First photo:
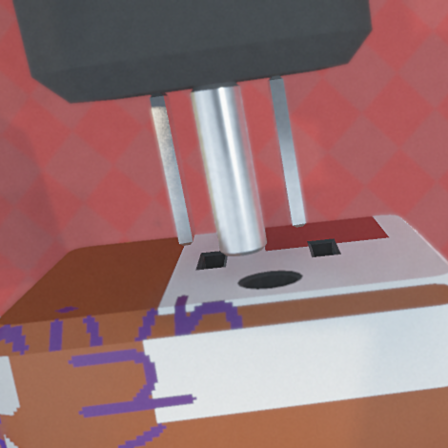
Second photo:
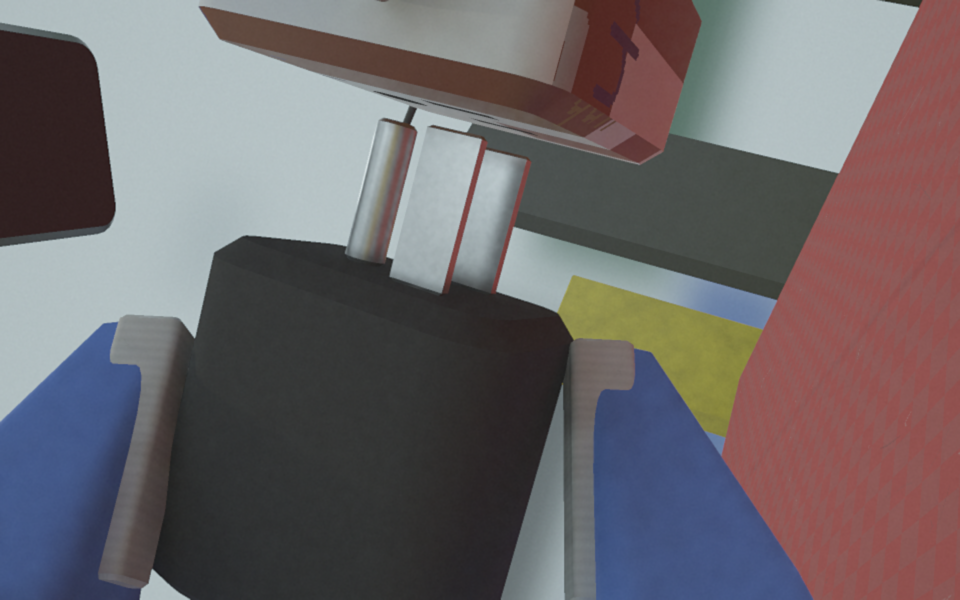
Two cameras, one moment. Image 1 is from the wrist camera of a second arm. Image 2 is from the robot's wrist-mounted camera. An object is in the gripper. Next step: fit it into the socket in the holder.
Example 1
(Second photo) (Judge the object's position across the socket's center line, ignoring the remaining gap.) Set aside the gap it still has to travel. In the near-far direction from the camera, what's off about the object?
It's too near the camera.
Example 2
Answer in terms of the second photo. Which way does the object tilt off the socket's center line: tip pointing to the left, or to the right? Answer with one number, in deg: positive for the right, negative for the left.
0
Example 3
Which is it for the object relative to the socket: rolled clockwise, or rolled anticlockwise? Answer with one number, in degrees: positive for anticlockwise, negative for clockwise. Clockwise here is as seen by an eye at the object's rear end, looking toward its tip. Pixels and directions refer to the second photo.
+2
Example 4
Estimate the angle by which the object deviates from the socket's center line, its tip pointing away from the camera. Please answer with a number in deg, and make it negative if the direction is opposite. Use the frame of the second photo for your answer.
+3
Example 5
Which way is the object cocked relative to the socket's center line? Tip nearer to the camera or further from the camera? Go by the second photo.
Further
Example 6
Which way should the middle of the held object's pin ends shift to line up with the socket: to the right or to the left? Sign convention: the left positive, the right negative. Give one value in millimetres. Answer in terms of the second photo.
+0.5
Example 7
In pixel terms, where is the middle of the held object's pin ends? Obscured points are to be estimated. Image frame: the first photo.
(243, 240)
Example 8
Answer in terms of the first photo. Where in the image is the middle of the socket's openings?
(269, 264)
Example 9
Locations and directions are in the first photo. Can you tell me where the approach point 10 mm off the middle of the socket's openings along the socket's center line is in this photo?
(258, 172)
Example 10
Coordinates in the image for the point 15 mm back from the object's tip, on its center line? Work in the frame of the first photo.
(218, 99)
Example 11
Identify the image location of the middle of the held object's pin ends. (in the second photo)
(442, 132)
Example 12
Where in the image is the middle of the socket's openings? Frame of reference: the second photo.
(443, 109)
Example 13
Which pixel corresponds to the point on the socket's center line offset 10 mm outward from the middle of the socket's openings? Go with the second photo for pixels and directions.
(422, 194)
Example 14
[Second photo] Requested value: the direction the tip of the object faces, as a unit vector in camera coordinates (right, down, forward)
[0.26, -0.96, -0.12]
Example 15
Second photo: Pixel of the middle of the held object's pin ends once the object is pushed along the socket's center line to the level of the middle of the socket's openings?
(448, 109)
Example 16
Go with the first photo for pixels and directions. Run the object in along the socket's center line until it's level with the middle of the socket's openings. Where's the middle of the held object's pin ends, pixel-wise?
(246, 263)
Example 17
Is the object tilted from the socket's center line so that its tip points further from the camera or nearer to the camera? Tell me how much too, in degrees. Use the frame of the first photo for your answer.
Nearer, 1°
